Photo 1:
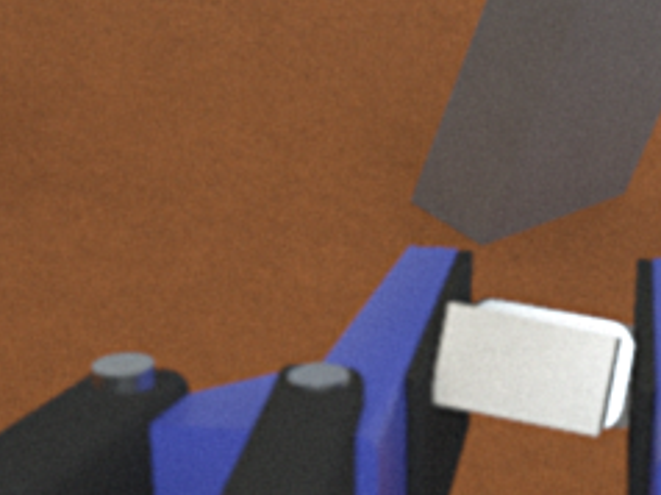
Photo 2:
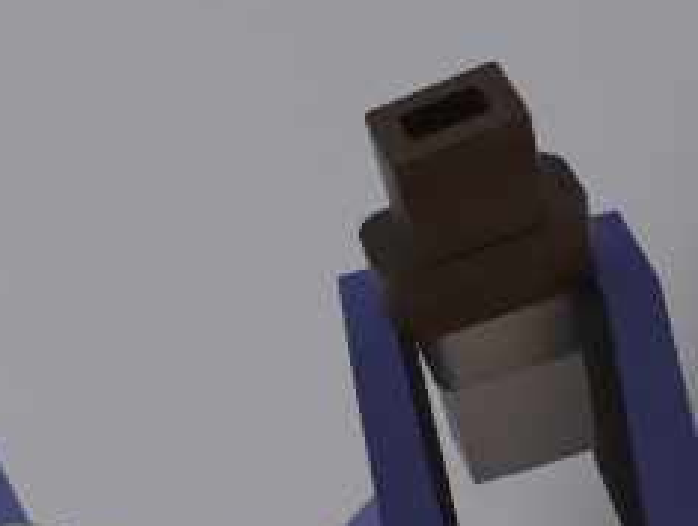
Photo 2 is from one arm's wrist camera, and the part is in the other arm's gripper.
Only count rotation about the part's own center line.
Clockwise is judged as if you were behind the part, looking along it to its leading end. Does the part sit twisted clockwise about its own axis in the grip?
yes
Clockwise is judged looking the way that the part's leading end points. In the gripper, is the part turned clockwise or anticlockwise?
clockwise
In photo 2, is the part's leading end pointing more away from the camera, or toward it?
toward
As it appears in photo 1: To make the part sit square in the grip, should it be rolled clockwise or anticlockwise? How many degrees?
8° anticlockwise
